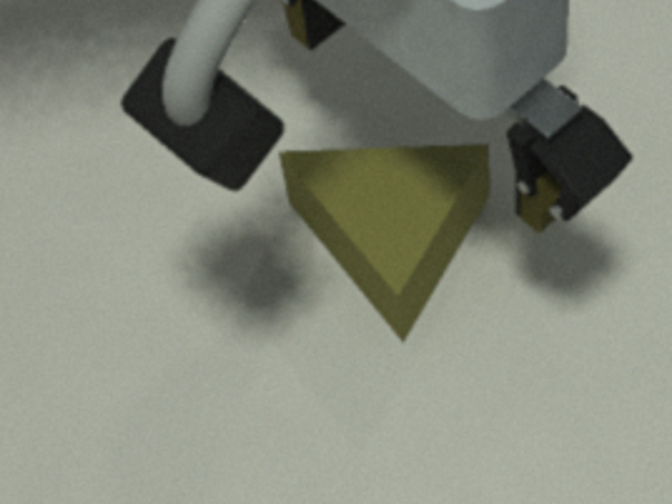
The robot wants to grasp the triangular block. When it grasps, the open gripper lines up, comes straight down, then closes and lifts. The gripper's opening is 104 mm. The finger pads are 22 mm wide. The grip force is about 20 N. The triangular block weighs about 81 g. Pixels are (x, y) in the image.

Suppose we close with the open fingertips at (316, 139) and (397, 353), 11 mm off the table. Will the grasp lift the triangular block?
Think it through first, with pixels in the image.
Way in: clear.
The fingers overlap it by 23 mm from their tips.
Width at the pads: 74 mm
Once gripped, the pads press on it about 10° from head-on.
Weight: about 81 g
Center of mass: (391, 221), 16 mm horizontally from the middle of where it's gripped
The pads can hold that.
Answer: Yes.
